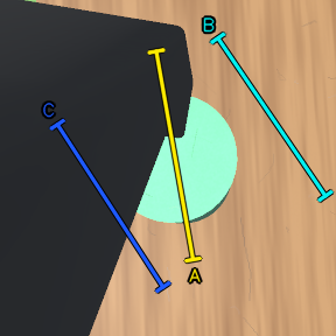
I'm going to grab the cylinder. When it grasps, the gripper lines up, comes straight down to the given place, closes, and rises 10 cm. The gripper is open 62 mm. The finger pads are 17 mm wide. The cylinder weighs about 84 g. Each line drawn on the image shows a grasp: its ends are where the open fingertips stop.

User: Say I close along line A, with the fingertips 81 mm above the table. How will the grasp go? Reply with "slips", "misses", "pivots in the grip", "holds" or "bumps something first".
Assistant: holds
